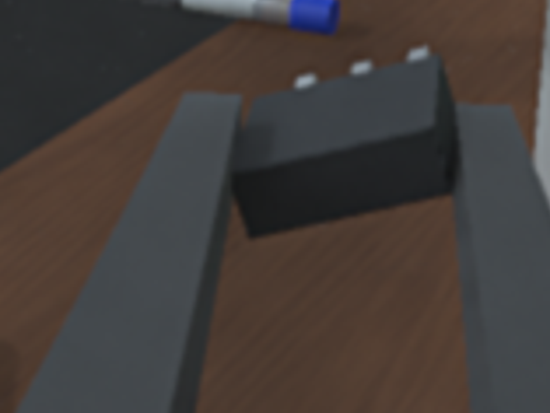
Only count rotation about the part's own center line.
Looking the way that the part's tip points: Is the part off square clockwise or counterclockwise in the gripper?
Counterclockwise
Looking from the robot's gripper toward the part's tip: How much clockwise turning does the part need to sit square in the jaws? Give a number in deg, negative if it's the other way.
18.7
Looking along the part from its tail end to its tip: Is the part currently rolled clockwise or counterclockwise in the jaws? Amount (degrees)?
Counterclockwise, 18.7°
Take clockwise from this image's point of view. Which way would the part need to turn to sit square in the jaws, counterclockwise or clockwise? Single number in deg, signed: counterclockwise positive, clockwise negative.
-18.7
